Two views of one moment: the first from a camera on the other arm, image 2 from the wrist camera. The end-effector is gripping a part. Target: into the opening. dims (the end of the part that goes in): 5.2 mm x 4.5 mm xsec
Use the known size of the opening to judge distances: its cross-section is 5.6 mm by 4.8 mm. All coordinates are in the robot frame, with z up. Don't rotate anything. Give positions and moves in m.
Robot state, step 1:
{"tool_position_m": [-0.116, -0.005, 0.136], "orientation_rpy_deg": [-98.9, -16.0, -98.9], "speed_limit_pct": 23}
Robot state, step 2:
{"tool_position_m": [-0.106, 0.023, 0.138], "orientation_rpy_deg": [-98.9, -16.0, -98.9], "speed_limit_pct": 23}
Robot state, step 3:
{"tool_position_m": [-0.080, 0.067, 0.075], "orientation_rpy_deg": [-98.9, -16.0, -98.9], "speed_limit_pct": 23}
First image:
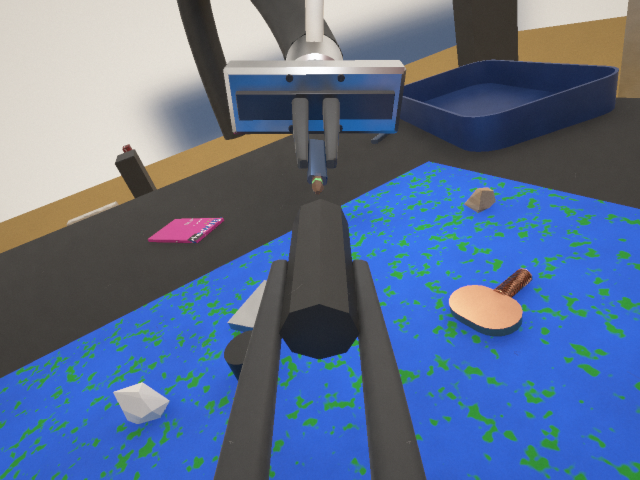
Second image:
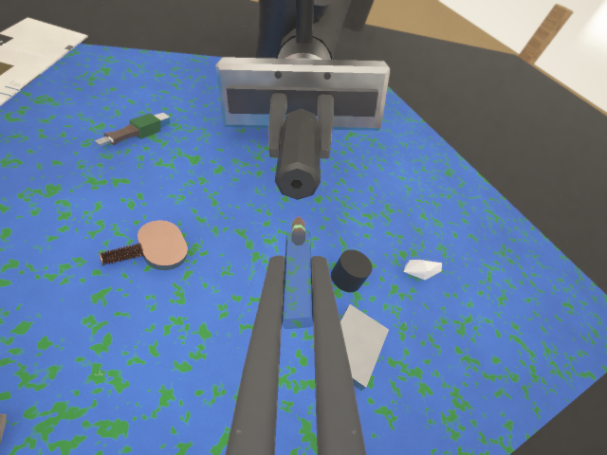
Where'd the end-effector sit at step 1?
[-0.116, -0.005, 0.136]

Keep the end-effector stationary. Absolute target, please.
[-0.080, 0.067, 0.075]
